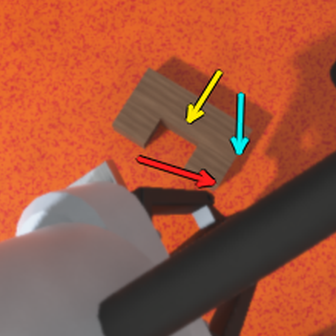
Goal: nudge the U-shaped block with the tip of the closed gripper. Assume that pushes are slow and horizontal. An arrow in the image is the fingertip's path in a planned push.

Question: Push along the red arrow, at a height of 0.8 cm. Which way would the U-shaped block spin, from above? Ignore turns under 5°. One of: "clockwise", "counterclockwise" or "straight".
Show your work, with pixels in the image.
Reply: The push goes from [139, 159] to [212, 182].
In the image, it goes mostly right.
The center of mass is at [183, 126].
The push's line passes below the center of mass.
Pushing right, below the center of mass, turns it counterclockwise.
Answer: counterclockwise
